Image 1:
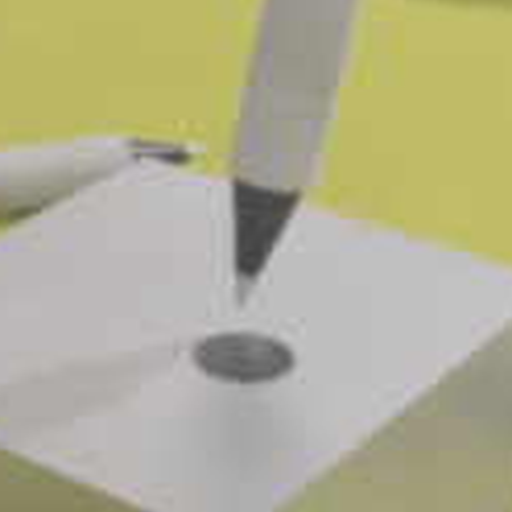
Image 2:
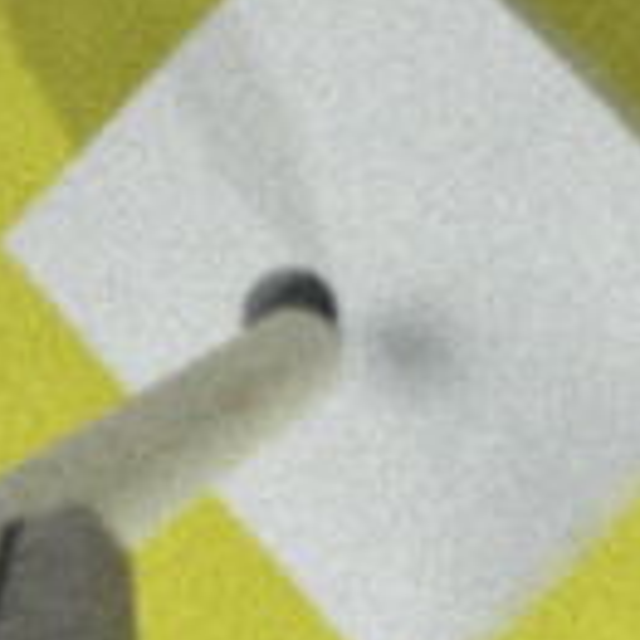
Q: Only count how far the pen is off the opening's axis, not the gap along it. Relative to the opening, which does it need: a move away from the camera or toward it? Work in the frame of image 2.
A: away
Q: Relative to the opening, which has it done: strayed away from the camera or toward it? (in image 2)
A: toward
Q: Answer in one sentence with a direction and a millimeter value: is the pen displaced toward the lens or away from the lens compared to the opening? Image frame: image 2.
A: It is displaced 7.1 mm toward the lens.
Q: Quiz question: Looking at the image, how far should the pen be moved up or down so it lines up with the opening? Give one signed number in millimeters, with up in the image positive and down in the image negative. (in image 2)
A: +1.1 mm
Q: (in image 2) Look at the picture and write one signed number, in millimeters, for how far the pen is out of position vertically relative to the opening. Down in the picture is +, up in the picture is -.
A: +1.1 mm
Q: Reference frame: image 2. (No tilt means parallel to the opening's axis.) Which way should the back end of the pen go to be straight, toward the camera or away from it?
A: Away from the camera, by 3°.
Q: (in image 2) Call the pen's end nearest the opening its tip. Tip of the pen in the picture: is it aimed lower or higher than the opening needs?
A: higher
